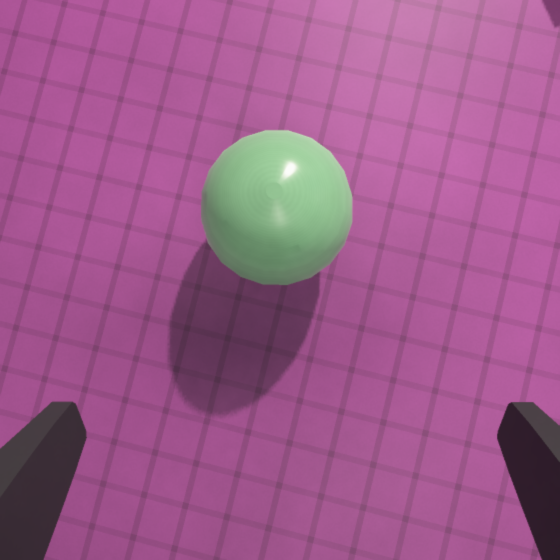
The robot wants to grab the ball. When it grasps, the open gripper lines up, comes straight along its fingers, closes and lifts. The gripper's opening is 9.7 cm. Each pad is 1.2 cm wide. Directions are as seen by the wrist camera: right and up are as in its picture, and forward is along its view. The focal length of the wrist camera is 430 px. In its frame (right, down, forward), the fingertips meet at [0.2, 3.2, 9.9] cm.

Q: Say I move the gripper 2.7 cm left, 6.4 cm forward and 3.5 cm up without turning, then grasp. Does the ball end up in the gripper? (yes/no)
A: no
